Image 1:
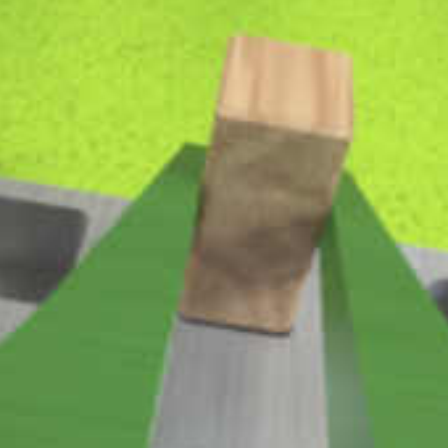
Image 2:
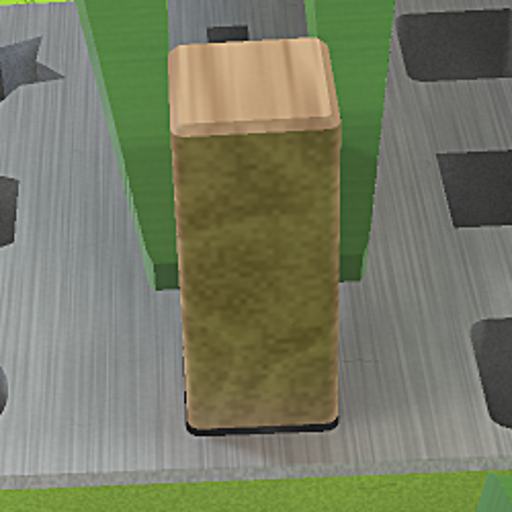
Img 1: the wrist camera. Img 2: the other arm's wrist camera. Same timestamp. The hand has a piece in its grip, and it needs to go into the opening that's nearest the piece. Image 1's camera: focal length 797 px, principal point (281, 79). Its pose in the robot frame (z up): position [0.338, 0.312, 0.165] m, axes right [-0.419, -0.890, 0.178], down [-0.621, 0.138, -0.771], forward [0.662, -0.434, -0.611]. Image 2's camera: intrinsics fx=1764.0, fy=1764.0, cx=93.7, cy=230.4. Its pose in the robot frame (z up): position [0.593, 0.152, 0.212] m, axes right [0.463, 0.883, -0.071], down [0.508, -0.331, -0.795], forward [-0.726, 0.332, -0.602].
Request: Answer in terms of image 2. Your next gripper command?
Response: It's lined up and straight, so slide it straight in.

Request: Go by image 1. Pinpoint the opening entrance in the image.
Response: (239, 283)

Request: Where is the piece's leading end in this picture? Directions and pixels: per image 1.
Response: (239, 282)

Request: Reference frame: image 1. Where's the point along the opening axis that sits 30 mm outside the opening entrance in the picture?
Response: (264, 180)

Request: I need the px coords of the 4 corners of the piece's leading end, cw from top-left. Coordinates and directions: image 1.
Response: (199, 237), (289, 252), (284, 331), (185, 315)

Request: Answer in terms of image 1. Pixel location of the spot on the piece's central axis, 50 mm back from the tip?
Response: (285, 95)

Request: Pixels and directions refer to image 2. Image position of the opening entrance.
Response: (258, 382)

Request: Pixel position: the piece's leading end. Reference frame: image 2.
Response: (258, 381)

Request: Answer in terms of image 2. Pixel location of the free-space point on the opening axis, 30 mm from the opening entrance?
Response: (255, 223)

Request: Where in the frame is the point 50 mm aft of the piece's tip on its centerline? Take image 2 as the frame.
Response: (251, 103)

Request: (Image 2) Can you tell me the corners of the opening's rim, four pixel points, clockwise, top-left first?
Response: (182, 337), (326, 330), (340, 430), (186, 437)

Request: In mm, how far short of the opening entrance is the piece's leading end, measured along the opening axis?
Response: 0.2 mm

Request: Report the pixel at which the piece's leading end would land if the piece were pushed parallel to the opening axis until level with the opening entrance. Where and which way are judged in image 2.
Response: (258, 382)

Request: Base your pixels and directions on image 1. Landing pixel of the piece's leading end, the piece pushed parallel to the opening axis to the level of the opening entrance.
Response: (239, 282)
